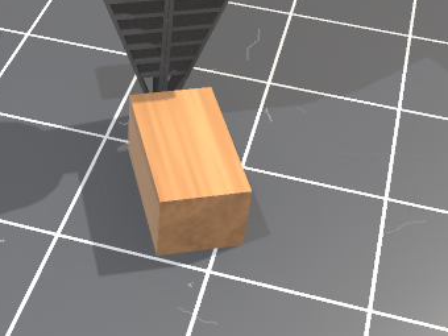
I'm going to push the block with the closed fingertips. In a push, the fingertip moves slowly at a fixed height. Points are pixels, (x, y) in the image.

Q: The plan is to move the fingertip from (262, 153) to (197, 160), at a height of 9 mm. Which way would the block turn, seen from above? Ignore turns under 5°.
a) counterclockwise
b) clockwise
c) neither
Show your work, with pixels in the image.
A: In the image, it goes mostly left.
The center of mass is at (184, 168). Projected to the push's height, it's at (184, 176).
The push's line passes above the center of mass.
Pushing left, above the center of mass, turns it counterclockwise.
Answer: a
